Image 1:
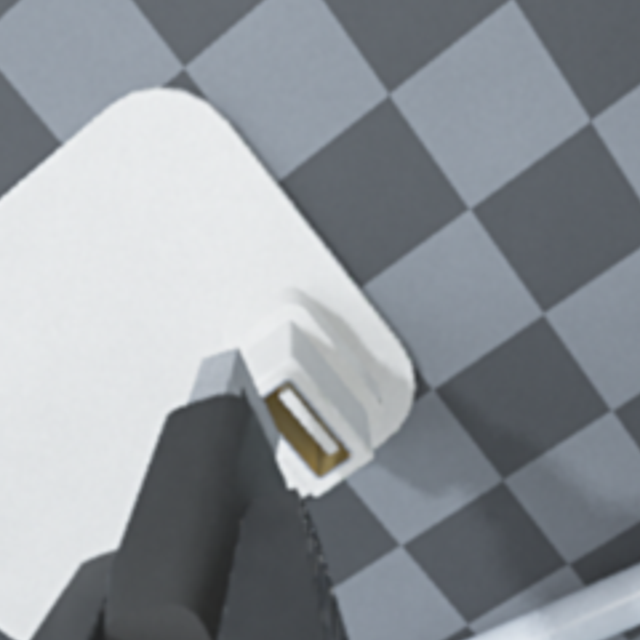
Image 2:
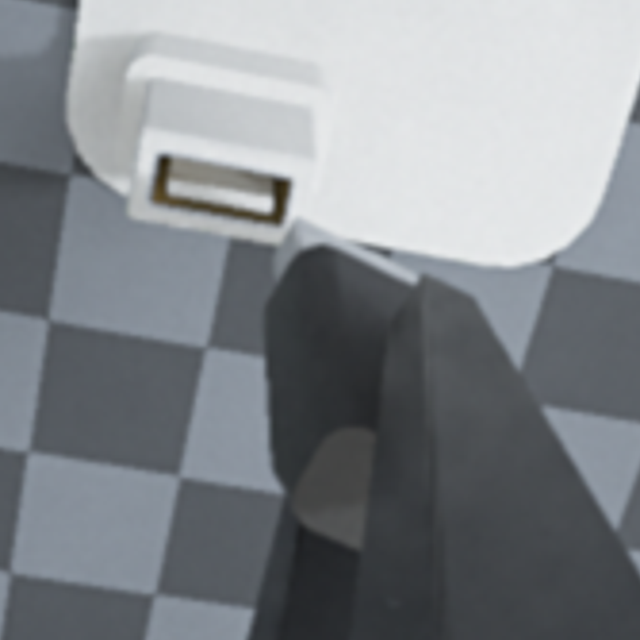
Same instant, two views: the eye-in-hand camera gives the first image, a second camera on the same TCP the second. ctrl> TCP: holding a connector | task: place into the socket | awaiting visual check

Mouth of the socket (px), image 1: (304, 430)
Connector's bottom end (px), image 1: (241, 399)
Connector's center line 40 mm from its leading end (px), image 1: (180, 635)
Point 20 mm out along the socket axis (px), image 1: (306, 512)
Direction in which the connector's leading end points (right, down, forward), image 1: [0.11, -0.55, 0.83]
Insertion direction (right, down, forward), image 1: [0.01, -0.48, 0.88]
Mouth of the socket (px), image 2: (221, 190)
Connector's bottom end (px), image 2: (344, 265)
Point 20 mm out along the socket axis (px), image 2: (217, 294)
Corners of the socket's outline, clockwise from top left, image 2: (158, 152), (294, 178), (283, 228), (149, 203)
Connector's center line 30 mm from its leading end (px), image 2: (370, 411)
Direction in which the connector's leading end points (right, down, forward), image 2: [-0.06, -0.44, 0.90]
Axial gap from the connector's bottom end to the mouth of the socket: 10.8 mm
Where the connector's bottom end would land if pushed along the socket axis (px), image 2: (340, 212)
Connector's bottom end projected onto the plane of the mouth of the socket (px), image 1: (244, 361)

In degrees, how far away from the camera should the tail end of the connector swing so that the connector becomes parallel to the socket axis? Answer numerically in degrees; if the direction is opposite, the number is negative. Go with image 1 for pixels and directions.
-5

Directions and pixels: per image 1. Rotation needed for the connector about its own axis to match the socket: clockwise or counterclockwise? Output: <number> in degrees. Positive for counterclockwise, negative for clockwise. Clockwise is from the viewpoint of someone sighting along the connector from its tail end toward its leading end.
+16

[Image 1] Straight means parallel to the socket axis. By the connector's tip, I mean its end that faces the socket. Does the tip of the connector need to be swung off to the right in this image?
No.

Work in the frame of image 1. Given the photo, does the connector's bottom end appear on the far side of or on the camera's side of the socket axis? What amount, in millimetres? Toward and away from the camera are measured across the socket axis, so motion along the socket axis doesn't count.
Camera's side, 8.6 mm

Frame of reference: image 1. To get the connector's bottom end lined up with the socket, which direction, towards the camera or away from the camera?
Away

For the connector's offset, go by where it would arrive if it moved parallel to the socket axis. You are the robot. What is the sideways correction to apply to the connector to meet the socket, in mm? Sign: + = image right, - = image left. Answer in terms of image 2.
-10.9 mm

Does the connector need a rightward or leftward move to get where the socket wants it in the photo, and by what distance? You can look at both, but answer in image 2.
Leftward, 10.9 mm
